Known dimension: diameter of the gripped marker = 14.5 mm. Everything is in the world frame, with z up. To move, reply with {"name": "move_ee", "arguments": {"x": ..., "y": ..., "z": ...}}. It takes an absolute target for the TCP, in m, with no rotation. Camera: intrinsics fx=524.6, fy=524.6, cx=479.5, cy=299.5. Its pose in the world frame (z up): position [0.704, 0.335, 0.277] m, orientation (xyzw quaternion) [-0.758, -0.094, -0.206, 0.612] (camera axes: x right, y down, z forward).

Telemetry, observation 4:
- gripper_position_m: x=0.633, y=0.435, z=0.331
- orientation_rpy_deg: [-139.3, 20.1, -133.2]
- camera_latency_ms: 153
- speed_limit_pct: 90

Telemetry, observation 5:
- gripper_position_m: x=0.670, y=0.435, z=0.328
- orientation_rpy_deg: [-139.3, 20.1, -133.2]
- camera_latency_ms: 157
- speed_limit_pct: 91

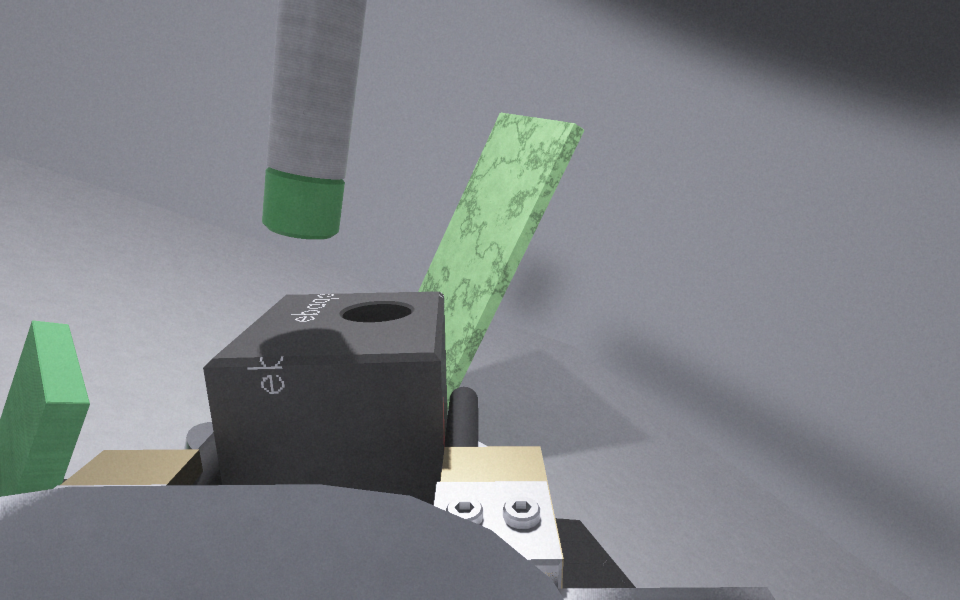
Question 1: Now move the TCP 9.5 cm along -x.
{"name": "move_ee", "arguments": {"x": 0.575, "y": 0.435, "z": 0.328}}

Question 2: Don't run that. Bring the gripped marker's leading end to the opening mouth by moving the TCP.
{"name": "move_ee", "arguments": {"x": 0.690, "y": 0.441, "z": 0.317}}

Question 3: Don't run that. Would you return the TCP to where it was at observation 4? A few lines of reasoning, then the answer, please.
Now at x=0.670, y=0.435, z=0.328
Move by x=-0.037, y=0.000, z=0.003
x: 0.670 - 0.037 = 0.633
y: 0.435 + 0.000 = 0.435
z: 0.328 + 0.003 = 0.331
=> {"name": "move_ee", "arguments": {"x": 0.633, "y": 0.435, "z": 0.331}}
